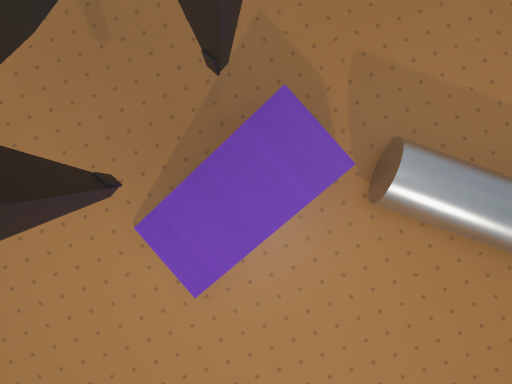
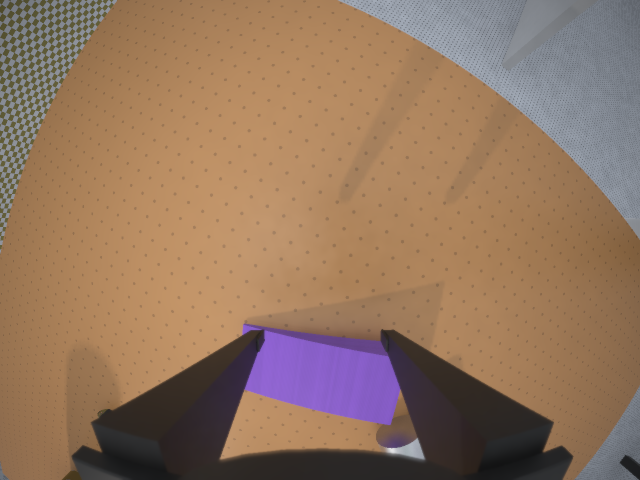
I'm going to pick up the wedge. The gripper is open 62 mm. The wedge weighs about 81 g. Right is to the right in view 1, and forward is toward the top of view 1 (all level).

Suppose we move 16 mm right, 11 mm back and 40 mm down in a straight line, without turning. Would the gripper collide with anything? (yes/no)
yes
